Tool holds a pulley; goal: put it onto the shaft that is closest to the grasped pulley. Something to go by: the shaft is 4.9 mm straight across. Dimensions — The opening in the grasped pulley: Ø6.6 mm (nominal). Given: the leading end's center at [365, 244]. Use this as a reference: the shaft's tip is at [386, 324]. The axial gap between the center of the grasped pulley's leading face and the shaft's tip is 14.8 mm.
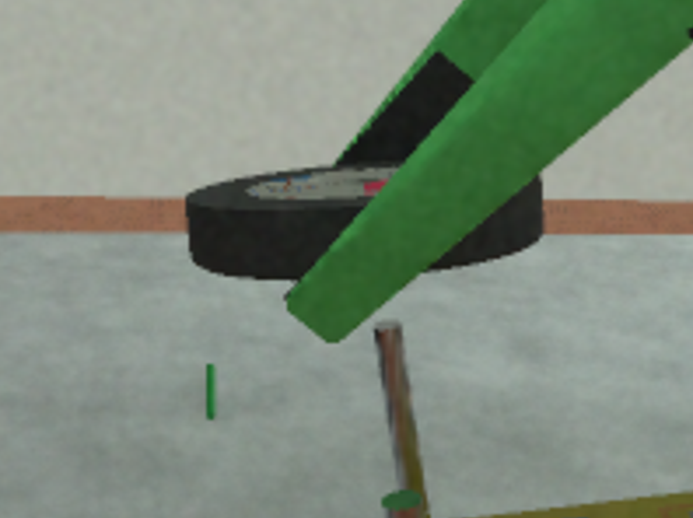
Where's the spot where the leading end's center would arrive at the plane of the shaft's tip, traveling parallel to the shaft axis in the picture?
[378, 329]

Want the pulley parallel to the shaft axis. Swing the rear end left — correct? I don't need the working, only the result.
yes

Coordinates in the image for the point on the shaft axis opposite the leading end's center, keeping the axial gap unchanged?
[374, 241]

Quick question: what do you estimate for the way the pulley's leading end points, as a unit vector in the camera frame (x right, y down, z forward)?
[0.09, 0.99, 0.14]

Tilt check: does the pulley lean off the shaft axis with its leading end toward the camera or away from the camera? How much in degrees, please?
toward, 5 degrees

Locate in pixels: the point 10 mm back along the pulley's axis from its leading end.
[361, 184]

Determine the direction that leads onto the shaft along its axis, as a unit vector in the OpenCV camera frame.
[0.16, 0.96, 0.23]

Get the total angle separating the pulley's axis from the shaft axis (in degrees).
7 degrees
